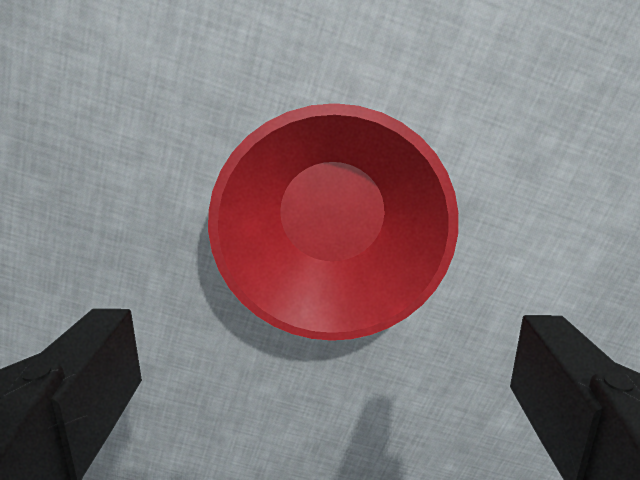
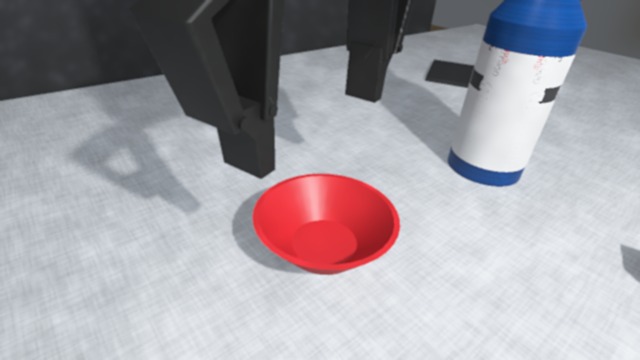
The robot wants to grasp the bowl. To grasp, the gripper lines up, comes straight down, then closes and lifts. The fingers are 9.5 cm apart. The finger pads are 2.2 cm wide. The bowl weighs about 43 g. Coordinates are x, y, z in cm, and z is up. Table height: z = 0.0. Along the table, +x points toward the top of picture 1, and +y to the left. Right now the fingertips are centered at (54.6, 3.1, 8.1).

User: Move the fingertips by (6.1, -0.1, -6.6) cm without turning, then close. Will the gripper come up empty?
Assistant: Yes

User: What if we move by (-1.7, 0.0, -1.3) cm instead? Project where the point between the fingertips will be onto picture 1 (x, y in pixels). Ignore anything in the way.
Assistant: (325, 376)

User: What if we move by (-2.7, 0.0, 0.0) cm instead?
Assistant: (324, 433)
